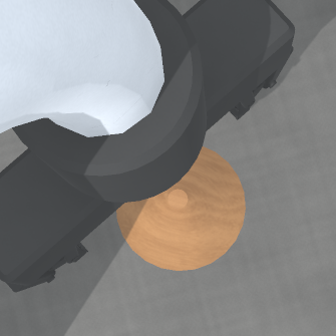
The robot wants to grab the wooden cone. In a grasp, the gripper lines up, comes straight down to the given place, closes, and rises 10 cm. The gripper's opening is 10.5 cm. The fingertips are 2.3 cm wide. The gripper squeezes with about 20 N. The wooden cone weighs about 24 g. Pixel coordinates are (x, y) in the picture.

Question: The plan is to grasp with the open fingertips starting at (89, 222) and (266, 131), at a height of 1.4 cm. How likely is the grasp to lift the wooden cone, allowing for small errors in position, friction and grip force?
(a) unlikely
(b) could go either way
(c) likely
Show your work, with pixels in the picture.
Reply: Way in: clear.
The fingers overlap it by 1.3 cm from their tips.
They meet a corner or a slope.
That's too steep for friction to hold.
Answer: a
